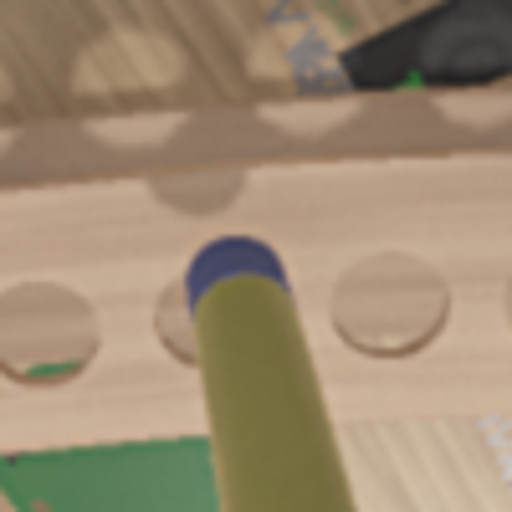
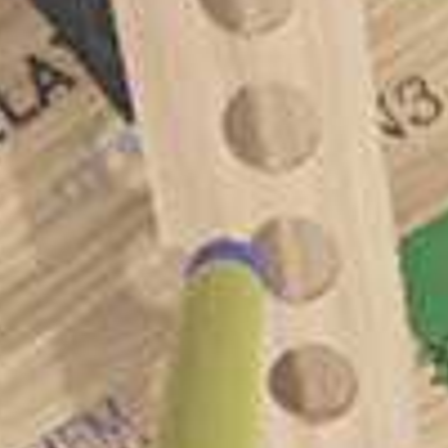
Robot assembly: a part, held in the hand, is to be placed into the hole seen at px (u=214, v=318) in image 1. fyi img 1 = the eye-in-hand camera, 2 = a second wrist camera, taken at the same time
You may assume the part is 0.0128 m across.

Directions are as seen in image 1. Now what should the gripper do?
Swing the part's back end 3° left, pivoting on its leading end. Move the part 3.1 mm left and 10.4 mm away from the camera. Then guide it straight in.
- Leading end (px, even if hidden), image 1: [234, 278]
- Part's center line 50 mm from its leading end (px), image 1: [279, 471]
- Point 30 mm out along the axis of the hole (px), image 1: [222, 420]
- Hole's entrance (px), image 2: [291, 260]
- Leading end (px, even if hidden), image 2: [226, 273]
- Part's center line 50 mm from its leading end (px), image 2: [212, 384]
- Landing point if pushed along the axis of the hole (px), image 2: [228, 252]
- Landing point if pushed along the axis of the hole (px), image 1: [231, 246]
